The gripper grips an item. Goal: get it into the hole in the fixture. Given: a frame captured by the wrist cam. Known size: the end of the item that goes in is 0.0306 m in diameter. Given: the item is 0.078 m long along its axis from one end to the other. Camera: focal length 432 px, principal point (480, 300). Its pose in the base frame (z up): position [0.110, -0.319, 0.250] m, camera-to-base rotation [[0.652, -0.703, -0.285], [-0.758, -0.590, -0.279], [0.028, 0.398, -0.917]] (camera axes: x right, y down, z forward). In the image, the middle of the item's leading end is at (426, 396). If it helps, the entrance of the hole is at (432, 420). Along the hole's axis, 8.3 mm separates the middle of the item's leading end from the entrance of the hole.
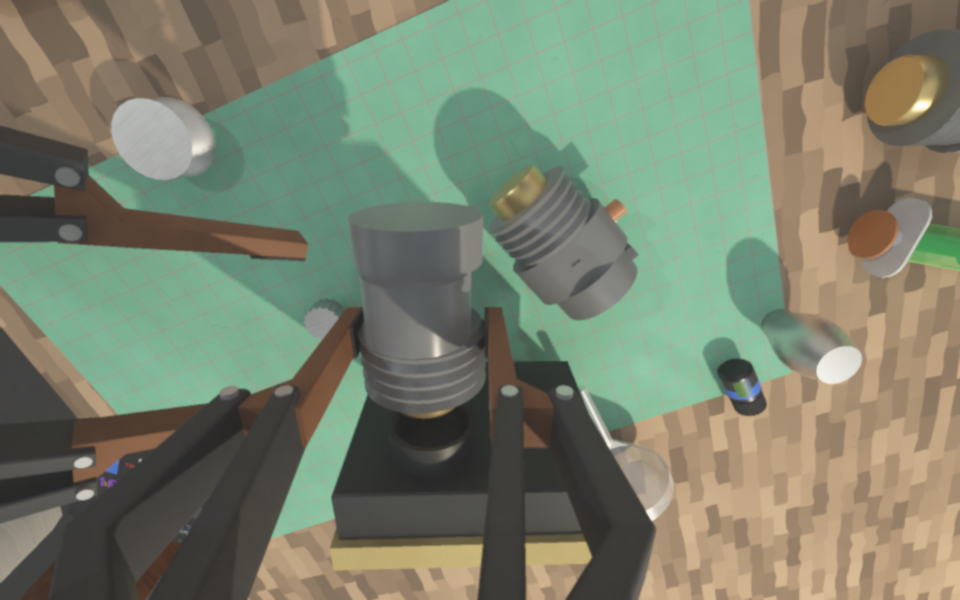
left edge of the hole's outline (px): (395, 423)
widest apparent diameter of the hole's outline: 73 px
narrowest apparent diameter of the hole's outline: 47 px
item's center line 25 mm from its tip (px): (424, 345)
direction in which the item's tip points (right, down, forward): [0.00, 0.92, 0.40]
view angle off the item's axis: 54°
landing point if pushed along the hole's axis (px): (427, 411)
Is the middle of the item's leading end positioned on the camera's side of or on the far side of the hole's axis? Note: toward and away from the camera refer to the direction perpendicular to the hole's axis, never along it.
far side
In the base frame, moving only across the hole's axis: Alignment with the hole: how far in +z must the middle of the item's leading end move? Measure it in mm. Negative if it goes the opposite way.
+5.6
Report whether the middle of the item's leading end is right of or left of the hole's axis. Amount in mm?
1.6 mm left
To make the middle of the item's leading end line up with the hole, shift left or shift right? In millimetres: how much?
1.6 mm right
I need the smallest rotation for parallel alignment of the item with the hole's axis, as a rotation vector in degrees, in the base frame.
[0, 0, 0]
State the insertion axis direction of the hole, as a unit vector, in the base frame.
[-0.76, -0.65, 0.00]
